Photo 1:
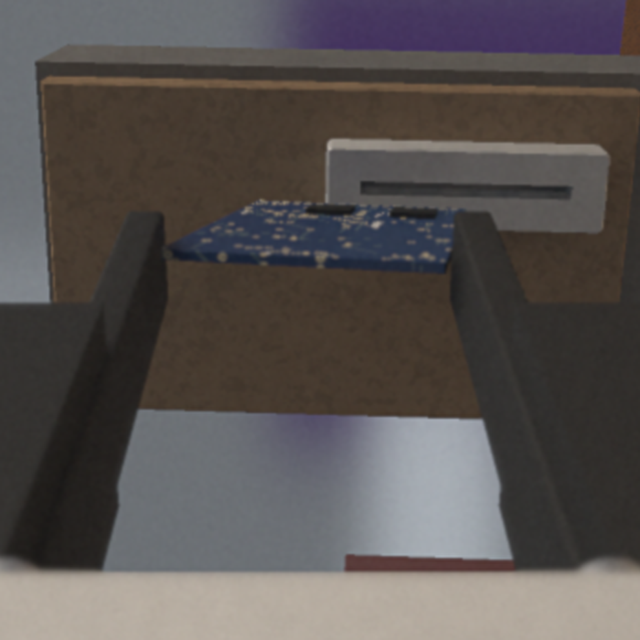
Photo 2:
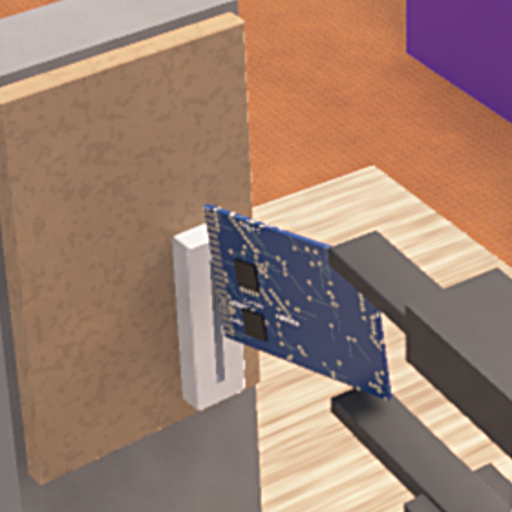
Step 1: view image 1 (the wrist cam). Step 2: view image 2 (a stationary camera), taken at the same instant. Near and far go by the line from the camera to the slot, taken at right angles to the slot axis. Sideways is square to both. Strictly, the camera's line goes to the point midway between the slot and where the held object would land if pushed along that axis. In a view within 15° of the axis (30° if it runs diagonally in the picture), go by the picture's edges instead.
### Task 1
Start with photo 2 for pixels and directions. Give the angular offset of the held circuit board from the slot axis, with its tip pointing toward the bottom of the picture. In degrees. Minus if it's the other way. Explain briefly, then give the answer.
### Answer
Tip at (215, 271)
50 mm back along its center line: (356, 322)
If it were straight, that would be at (334, 360)
The difference has a component of 43.4 px toward the top of the picture
At about 4.28 px/mm, that's 43.4 / 4.28 = 10.1 mm
Its tail end leans asin(10.1 / 50) = 12° that way, so its tip points toward the bottom of the picture
Final answer: 12
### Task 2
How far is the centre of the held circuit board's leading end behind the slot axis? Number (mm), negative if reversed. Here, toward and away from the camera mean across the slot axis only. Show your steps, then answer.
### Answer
Photo 2: tip at (215, 271), slot at (217, 321)
Photo 1: tip at (360, 208), slot at (465, 190)
Let g be the gap along the axis, d the offset away from photo 2's camera, and s the offset downward in photo 2
s ≈ -9.8 mm
In photo 2 it looks -8.4 mm out along the axis: 0.72 g + 0.7 d + 0.01 s = -8.4
In photo 1 it looks -18.7 mm across the axis (right is positive): 0.97 d + 0.26 s = -18.7
Solving: g = 4.7 mm, d = -16.7 mm
Final answer: -16.7
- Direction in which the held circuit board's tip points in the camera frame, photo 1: [0.18, -0.17, 0.97]
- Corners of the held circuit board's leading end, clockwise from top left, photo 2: (202, 205), (206, 203), (228, 334), (224, 336)
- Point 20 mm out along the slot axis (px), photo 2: (262, 356)
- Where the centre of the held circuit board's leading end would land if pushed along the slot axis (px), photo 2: (205, 263)
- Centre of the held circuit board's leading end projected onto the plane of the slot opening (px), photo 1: (360, 202)
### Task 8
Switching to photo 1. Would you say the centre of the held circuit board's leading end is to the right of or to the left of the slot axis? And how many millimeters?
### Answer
Left, 19.3 mm
